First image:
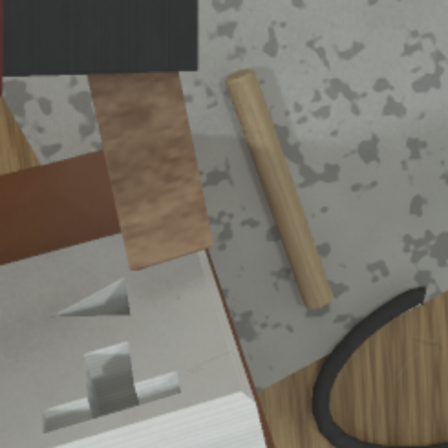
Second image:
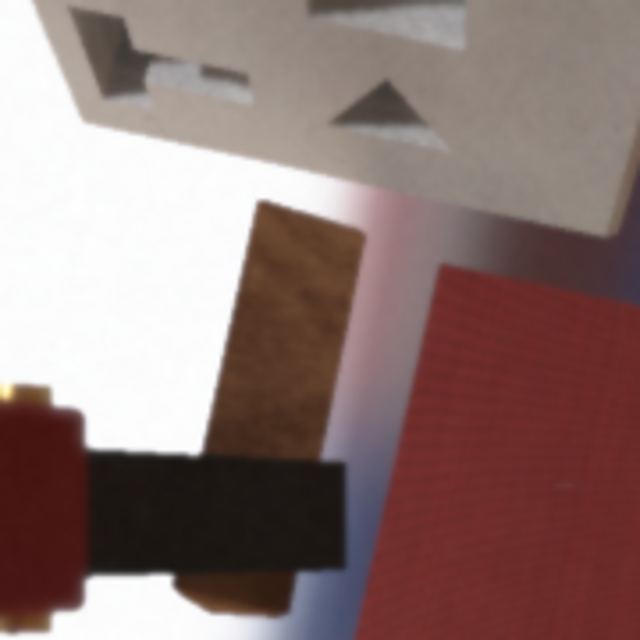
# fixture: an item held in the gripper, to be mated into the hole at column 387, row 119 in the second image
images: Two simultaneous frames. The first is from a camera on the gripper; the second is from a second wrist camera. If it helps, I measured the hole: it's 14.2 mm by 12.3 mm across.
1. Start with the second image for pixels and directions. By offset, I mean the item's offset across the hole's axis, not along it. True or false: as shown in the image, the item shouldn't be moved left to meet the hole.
True

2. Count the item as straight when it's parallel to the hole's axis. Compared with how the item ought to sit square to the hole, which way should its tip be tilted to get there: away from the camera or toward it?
Away from the camera

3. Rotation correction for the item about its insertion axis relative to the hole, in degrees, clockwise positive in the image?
+40

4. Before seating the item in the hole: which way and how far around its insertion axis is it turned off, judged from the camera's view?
counterclockwise 40°

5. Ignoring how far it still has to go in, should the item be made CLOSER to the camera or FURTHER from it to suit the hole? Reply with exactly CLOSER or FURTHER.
CLOSER

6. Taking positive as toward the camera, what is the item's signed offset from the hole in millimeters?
-13 mm

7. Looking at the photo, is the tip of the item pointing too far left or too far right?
It's pointing too far left.
